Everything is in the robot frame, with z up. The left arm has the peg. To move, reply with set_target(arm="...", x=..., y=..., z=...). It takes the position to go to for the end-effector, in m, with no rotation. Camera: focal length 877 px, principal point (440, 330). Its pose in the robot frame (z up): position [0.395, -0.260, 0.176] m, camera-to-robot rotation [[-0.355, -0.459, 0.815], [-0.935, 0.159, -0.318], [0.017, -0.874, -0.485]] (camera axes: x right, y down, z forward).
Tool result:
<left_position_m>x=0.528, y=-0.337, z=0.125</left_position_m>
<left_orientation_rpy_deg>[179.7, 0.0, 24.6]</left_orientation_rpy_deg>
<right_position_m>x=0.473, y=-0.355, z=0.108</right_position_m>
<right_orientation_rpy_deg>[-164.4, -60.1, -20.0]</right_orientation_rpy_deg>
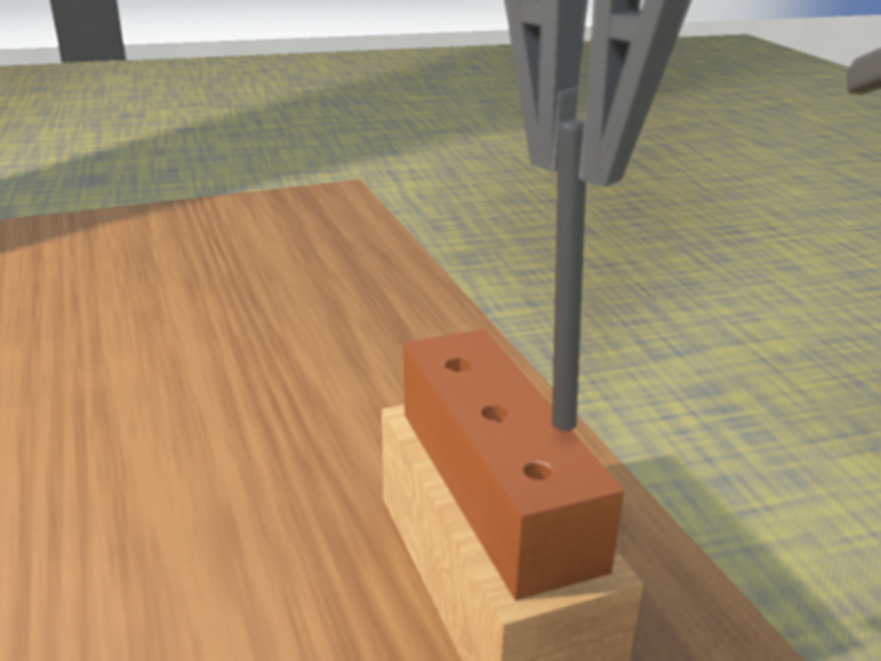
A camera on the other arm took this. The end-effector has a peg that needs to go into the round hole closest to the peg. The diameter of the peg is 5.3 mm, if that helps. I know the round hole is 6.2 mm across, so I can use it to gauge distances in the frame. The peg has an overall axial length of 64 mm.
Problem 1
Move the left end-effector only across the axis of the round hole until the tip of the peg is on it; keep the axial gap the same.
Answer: set_target(arm="left", x=0.532, y=-0.334, z=0.125)
